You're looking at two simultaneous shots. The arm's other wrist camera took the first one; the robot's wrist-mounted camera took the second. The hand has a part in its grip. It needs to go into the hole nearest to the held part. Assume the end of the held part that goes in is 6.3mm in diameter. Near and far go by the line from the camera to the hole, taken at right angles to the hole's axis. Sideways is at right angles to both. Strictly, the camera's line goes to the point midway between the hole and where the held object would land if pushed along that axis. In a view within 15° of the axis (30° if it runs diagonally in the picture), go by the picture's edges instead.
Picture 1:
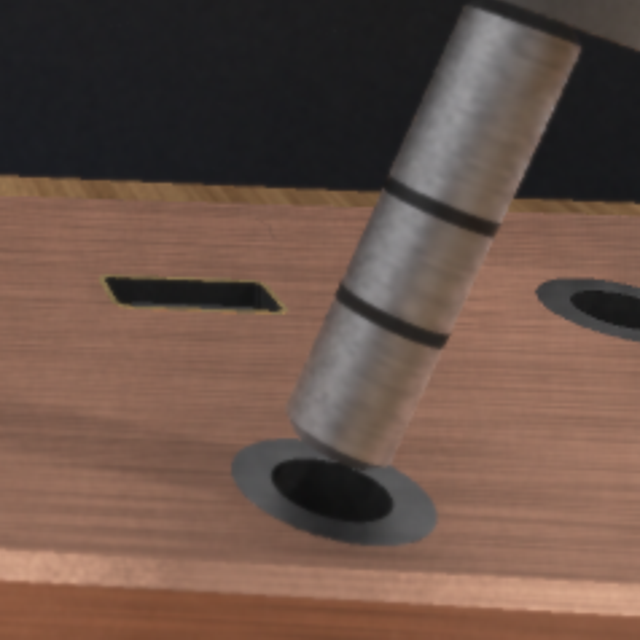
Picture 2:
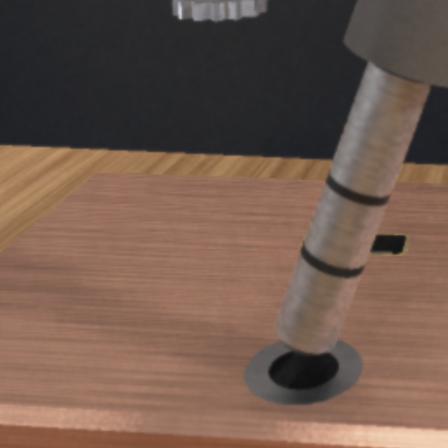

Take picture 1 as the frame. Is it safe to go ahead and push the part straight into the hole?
No. Tilt the part's top 16° left and 12° toward the camera, pivoting on its tip. Then slide it straight in.
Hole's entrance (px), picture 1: (331, 489)
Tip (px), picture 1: (330, 448)
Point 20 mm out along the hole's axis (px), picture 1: (357, 189)
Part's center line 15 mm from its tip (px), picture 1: (427, 233)
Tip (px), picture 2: (301, 341)
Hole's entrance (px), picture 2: (303, 368)
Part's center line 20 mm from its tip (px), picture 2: (369, 156)
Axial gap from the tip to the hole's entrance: 2.8 mm
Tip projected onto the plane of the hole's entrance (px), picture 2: (302, 367)
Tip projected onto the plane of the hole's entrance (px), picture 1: (327, 488)
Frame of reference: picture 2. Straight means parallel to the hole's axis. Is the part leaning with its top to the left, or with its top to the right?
Top to the right
